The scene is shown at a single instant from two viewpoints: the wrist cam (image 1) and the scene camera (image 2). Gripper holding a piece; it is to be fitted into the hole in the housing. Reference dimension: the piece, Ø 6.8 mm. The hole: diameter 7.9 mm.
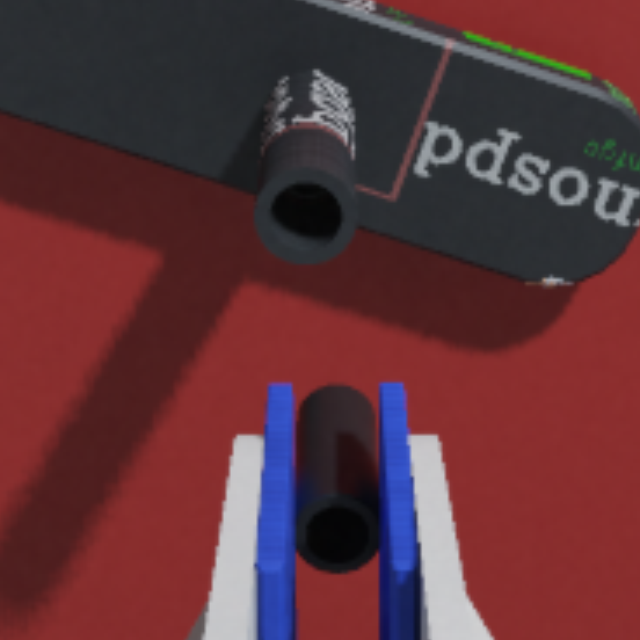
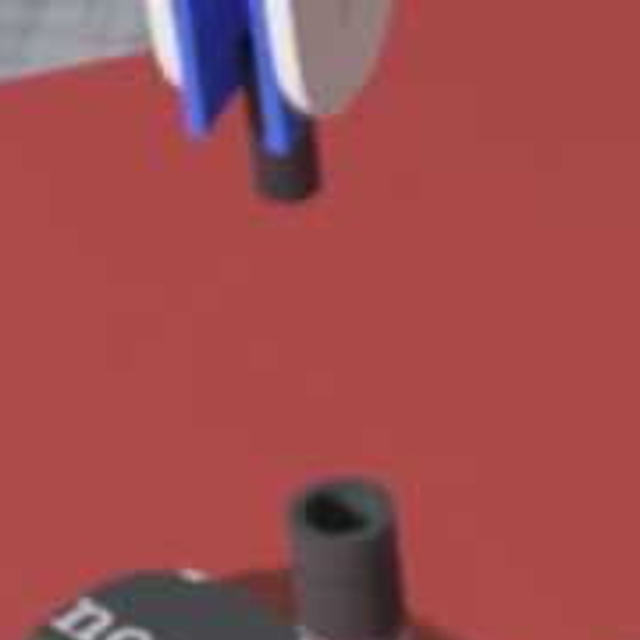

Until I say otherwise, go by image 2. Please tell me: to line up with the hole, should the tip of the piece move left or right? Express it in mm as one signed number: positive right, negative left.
1.2
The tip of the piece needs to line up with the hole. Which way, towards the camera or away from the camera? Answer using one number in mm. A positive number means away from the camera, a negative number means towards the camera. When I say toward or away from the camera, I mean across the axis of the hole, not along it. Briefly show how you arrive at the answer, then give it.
Image 2: tip at x=288, y=184, hole at x=340, y=510
Image 1: tip at x=336, y=420, hole at x=305, y=216
Let g be the gap along the axis, d the offset away from image 2's camera, and s the offset to the right in image 2
s ≈ -1.2 mm
In image 2 it looks 32.5 mm out along the axis: 0.78 g + 0.63 d = 32.5
In image 1 it looks 3.2 mm across the axis (right is positive): 0.51 d - 0.86 s = 3.2
Solving: g = 38.2 mm, d = 4.3 mm
Final answer: -4.3
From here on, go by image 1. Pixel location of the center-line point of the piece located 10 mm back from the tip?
x=336, y=483
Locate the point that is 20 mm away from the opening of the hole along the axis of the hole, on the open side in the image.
x=303, y=295
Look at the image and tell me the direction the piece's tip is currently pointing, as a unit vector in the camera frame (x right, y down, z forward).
[0.00, -0.21, 0.98]
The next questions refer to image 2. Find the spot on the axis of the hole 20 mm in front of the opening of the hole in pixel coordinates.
x=322, y=356
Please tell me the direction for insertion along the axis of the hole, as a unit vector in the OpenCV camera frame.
[0.01, 0.69, 0.72]
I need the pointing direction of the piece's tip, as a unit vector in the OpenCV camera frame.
[0.01, 0.69, 0.72]
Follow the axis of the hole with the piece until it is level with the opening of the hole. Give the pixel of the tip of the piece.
x=325, y=486
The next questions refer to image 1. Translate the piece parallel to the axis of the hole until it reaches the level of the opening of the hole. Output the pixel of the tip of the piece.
x=334, y=243
